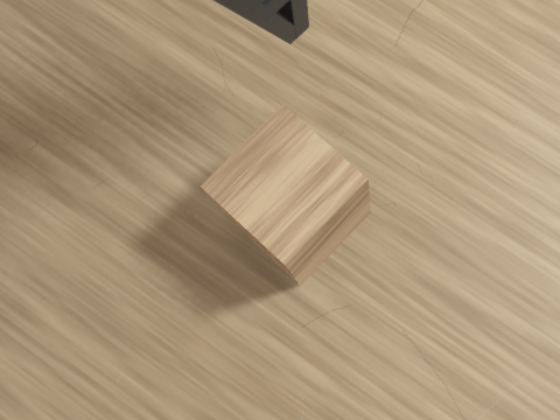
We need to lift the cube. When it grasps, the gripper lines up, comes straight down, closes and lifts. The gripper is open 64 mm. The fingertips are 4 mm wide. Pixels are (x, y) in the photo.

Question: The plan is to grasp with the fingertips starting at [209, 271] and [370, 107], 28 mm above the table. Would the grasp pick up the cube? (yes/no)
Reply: yes
